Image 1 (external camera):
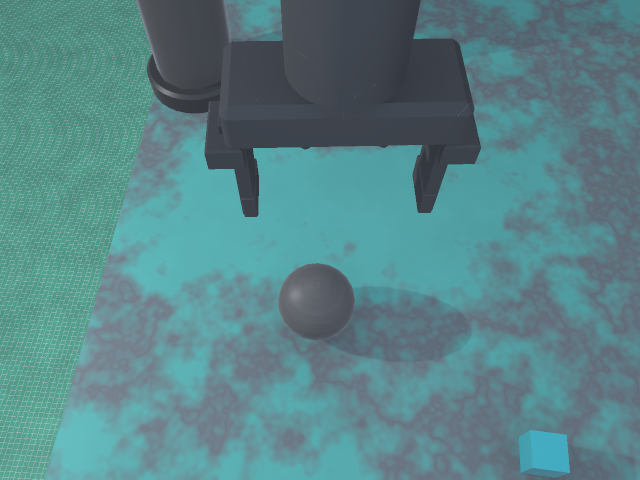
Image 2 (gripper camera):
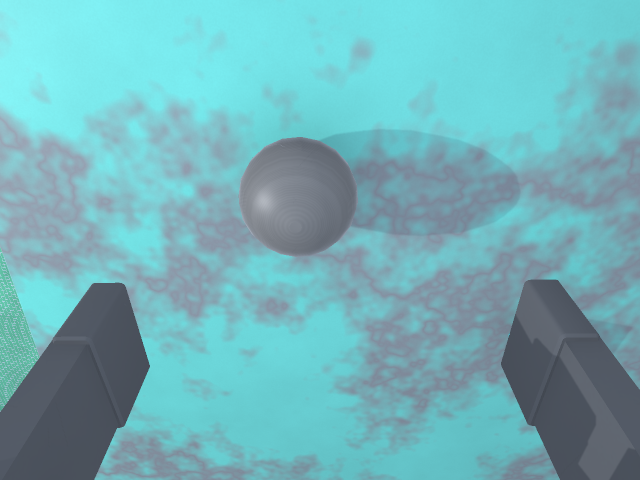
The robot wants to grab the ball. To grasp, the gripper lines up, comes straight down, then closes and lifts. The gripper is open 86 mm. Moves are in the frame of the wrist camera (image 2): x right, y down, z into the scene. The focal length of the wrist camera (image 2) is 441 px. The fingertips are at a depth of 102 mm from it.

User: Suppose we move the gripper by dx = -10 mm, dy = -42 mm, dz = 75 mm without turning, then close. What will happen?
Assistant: It slips out of the fingers as they lift.
